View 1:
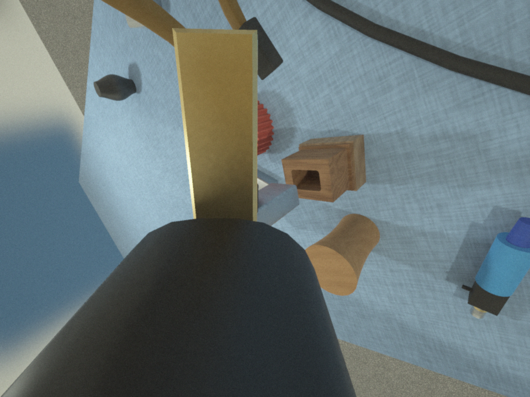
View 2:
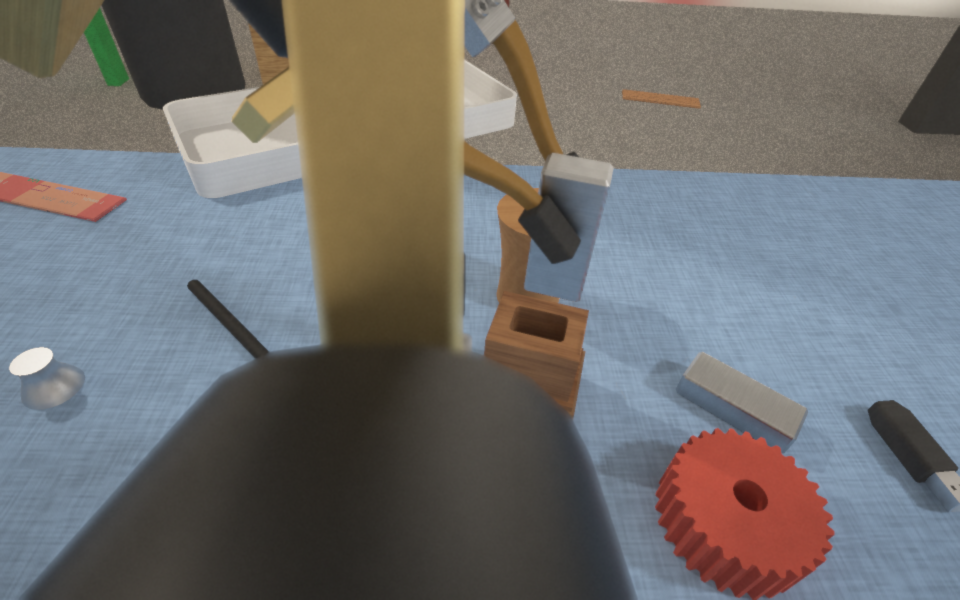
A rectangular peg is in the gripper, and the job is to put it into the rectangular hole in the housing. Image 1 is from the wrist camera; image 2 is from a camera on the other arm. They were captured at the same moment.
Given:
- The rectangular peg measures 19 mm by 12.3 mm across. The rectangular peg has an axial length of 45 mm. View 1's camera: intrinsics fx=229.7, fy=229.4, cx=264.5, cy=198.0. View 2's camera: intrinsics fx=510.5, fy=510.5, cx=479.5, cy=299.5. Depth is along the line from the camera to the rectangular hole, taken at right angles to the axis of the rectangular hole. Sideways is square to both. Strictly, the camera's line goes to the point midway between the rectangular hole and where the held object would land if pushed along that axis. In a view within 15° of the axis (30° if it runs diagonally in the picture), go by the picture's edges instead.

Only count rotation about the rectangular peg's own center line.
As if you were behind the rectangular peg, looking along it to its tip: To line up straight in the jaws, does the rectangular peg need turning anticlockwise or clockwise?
Clockwise

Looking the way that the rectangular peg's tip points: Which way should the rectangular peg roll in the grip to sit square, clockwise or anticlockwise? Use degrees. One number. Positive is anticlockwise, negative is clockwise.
-9.7

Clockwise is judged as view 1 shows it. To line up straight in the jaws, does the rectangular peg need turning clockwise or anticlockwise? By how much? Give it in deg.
Clockwise, 9.7 degrees

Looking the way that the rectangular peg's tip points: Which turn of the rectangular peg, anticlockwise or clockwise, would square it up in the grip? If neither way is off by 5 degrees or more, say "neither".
Clockwise
